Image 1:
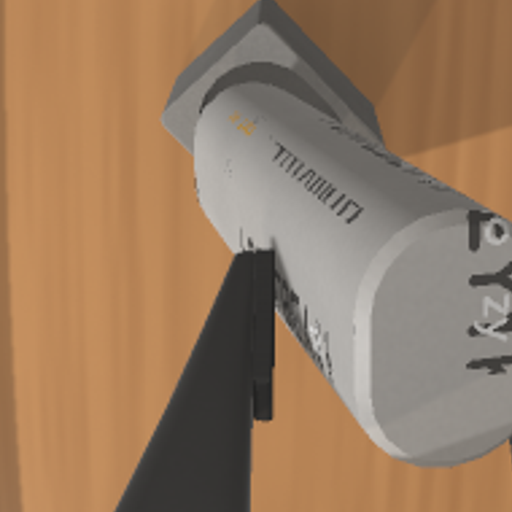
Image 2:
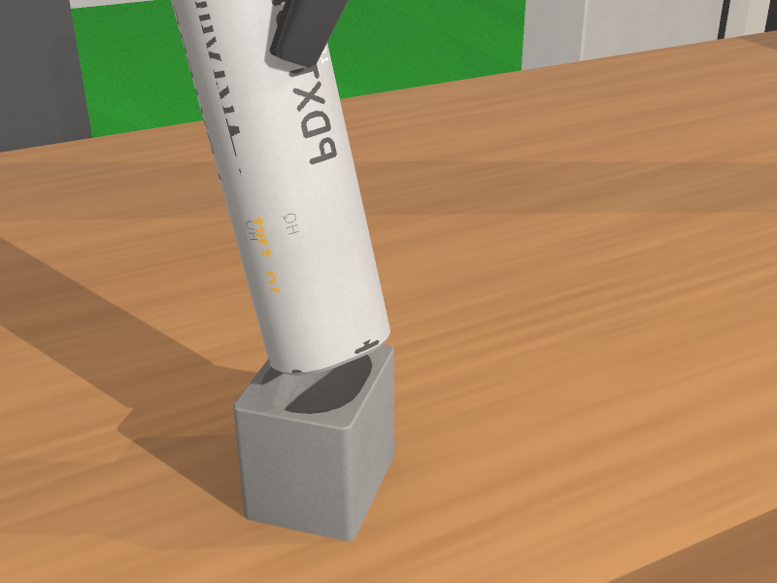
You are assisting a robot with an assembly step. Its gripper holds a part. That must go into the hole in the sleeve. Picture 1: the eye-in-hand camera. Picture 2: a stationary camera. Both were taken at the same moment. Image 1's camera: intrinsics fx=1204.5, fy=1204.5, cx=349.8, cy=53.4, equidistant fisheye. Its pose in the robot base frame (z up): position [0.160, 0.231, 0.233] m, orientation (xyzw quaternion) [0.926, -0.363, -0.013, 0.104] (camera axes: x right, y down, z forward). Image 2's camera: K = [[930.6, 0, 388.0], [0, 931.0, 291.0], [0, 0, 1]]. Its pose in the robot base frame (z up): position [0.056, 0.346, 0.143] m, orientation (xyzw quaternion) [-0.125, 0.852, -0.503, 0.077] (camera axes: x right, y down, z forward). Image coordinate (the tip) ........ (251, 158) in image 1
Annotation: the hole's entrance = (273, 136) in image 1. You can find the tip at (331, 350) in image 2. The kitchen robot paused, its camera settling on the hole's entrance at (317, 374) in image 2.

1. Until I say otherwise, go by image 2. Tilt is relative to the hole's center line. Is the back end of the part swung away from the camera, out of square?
Yes

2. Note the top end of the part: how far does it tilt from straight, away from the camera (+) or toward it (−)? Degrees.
10°

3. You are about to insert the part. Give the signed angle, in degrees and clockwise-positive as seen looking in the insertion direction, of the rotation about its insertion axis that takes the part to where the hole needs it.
-43°

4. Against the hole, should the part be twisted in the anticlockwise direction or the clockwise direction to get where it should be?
anticlockwise

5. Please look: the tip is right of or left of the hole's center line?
right

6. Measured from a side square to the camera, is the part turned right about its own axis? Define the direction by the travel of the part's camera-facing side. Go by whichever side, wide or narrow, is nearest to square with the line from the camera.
yes

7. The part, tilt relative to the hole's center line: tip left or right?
right

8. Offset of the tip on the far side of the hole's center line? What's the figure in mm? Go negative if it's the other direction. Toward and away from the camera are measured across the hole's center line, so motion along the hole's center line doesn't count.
-3

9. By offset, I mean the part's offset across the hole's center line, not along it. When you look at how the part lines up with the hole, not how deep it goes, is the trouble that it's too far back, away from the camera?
No
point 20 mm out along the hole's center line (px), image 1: (272, 169)
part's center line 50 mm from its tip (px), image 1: (330, 231)
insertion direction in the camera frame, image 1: [-0.05, -0.20, 0.98]
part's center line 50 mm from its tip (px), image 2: (274, 115)
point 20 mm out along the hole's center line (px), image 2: (313, 293)
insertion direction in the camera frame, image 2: [0.01, 0.88, 0.48]
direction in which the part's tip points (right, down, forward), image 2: [0.20, 0.92, 0.33]
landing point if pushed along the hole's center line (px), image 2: (332, 380)
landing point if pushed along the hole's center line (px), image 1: (252, 146)

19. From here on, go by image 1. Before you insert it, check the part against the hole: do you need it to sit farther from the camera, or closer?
Closer
